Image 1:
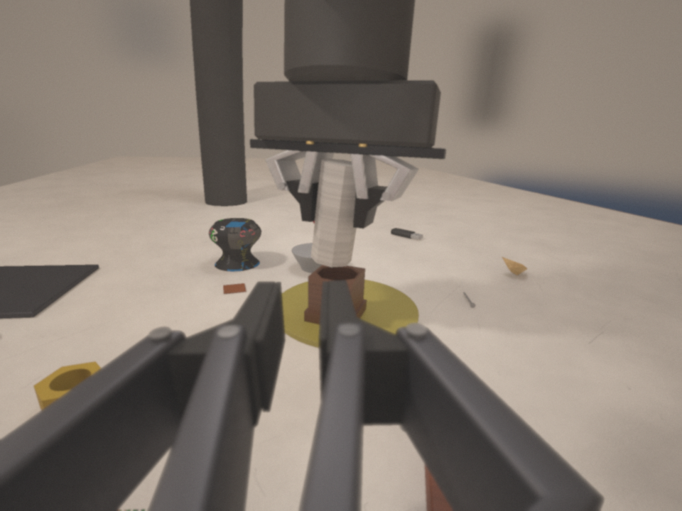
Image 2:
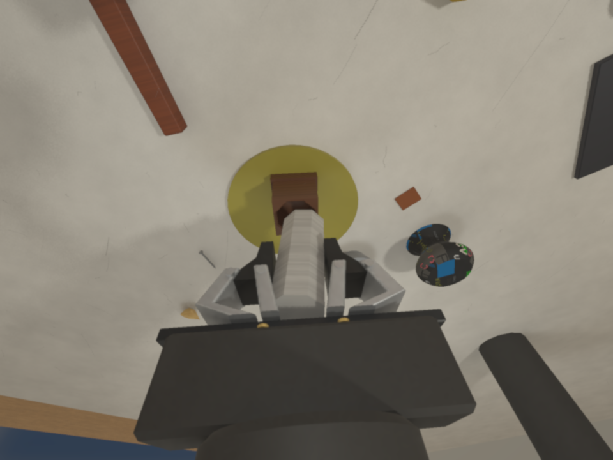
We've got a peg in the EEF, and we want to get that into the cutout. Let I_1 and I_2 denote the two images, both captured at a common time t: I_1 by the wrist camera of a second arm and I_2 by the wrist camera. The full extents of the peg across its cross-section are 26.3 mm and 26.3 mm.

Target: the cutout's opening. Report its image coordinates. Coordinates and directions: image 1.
[337, 272]
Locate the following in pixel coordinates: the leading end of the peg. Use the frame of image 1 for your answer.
[331, 258]
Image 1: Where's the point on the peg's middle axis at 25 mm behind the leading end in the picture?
[335, 224]
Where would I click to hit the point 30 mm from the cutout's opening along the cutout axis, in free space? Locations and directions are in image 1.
[339, 231]
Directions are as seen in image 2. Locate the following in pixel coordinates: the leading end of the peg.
[304, 225]
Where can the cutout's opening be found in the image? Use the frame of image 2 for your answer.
[296, 217]
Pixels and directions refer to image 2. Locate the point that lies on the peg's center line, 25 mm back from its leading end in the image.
[302, 251]
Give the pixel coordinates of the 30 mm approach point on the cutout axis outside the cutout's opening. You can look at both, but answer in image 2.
[297, 247]
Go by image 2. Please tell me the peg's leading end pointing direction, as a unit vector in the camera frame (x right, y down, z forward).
[0.04, -0.64, 0.77]
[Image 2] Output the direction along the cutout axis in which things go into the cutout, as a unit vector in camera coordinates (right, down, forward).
[-0.06, -0.64, 0.77]
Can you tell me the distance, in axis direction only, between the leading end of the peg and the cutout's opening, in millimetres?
9.3
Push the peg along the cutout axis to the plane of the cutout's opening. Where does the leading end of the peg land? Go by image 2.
[303, 217]
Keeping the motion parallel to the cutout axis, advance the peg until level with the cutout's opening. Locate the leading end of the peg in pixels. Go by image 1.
[330, 271]
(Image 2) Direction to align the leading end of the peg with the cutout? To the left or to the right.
left
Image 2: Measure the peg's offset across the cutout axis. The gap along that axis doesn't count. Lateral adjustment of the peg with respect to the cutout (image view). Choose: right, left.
Left
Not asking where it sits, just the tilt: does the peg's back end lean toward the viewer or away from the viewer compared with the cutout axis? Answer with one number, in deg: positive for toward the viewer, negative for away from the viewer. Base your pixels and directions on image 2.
1
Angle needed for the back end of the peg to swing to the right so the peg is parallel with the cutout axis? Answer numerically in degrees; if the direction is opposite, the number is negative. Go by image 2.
6
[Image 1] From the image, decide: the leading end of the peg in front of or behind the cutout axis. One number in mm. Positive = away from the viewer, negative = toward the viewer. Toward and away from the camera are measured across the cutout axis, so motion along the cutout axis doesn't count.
1.8
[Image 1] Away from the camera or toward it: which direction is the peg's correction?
Toward the camera.
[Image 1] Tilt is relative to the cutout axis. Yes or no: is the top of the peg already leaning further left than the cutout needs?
no
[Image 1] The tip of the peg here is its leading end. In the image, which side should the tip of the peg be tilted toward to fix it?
Right
